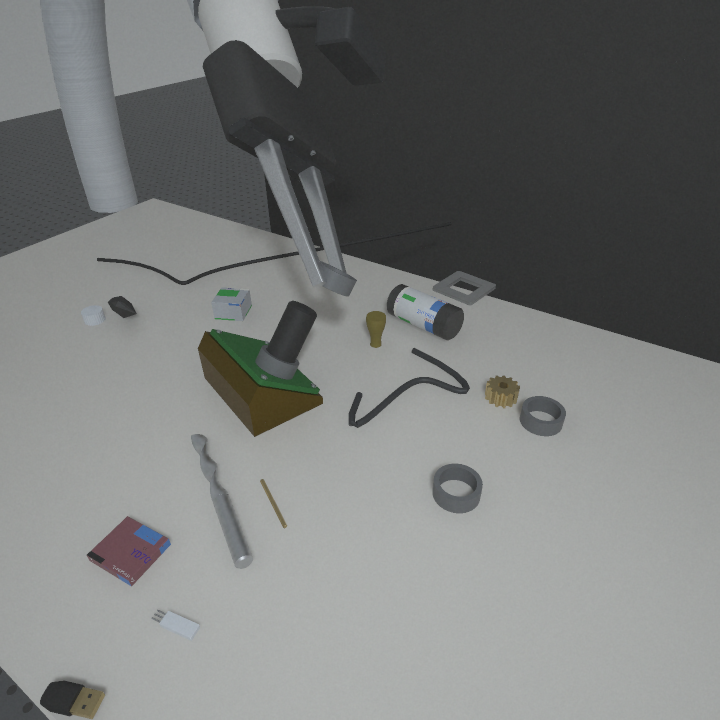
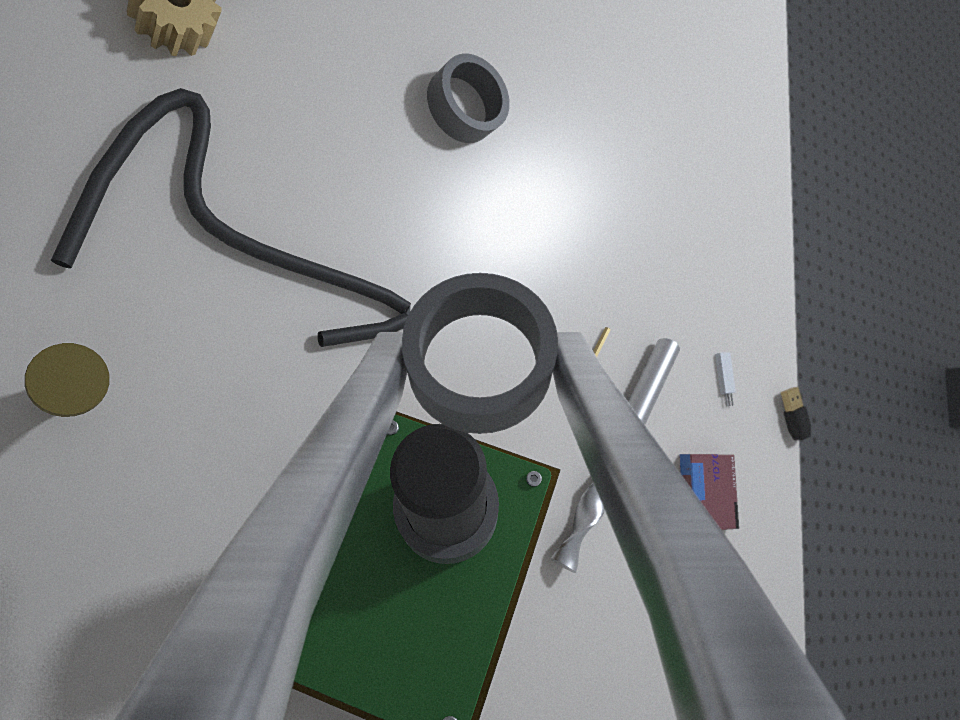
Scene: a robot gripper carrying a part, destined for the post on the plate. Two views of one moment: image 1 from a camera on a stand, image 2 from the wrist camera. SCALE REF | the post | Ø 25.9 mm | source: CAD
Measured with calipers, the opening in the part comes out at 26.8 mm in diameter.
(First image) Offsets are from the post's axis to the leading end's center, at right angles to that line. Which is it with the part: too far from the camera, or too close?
Too close to the camera, 18.4 mm.

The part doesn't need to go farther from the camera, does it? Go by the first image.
Yes, it does.
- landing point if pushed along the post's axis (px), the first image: [314, 316]
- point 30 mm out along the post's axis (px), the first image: [319, 273]
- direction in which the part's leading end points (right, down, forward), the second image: [0.00, 0.40, 0.92]
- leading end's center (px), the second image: [479, 364]
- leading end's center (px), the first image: [329, 286]
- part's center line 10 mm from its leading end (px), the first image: [334, 274]
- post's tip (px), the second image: [437, 468]
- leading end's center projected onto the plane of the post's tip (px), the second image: [479, 402]
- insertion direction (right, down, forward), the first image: [-0.45, 0.86, 0.24]
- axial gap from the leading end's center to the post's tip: 26.6 mm
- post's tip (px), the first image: [304, 306]
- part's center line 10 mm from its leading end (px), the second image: [479, 347]
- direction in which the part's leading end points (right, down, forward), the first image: [-0.45, 0.86, 0.24]
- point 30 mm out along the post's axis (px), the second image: [430, 433]

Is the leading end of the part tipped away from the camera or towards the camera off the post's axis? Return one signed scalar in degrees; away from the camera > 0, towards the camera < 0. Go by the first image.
0.0
